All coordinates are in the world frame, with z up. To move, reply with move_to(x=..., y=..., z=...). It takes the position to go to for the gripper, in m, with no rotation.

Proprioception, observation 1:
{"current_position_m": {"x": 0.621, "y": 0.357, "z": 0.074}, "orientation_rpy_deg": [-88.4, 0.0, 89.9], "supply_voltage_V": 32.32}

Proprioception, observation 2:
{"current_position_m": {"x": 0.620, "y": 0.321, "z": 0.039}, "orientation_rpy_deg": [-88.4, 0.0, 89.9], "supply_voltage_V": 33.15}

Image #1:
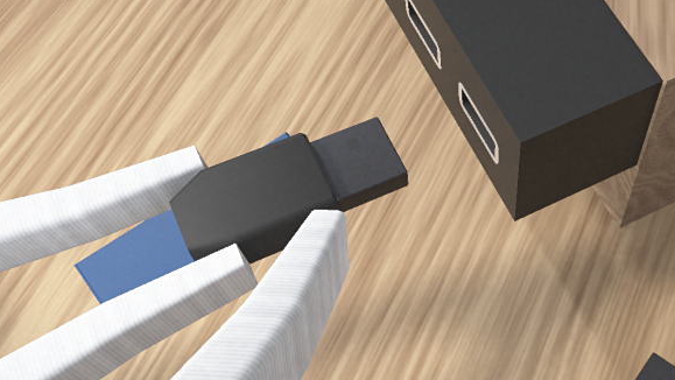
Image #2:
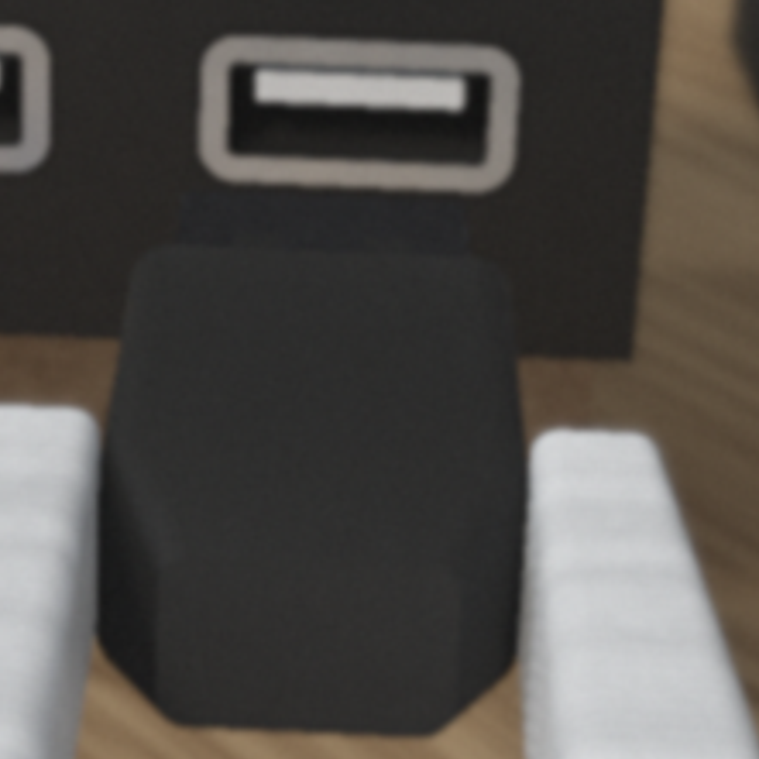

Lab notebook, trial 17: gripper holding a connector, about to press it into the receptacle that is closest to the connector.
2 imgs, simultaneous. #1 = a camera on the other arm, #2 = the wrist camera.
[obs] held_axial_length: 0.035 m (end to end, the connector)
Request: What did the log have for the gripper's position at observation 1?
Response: {"x": 0.621, "y": 0.357, "z": 0.074}
